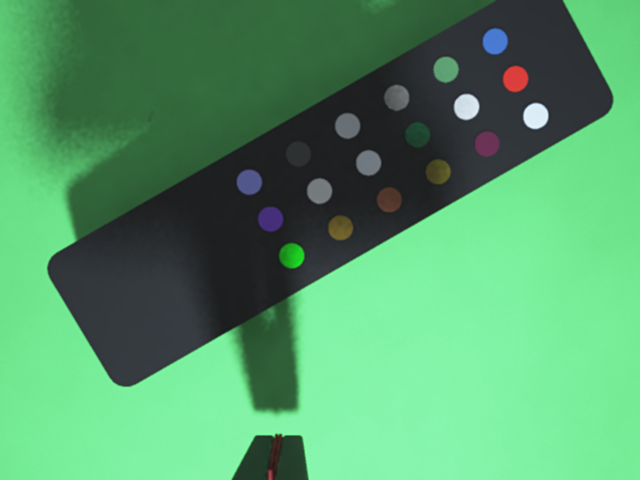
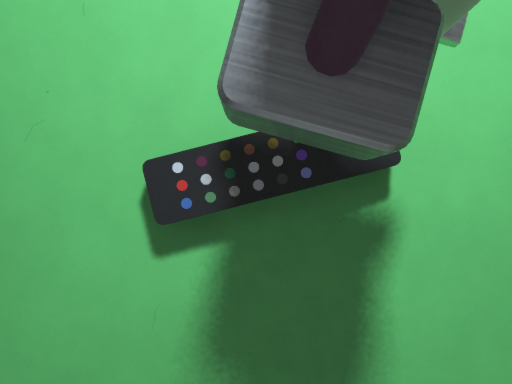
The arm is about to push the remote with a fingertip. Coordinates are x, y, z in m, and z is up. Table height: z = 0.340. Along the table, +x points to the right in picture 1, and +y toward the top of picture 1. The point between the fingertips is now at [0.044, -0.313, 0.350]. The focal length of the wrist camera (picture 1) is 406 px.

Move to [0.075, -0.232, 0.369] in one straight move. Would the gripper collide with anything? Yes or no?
No
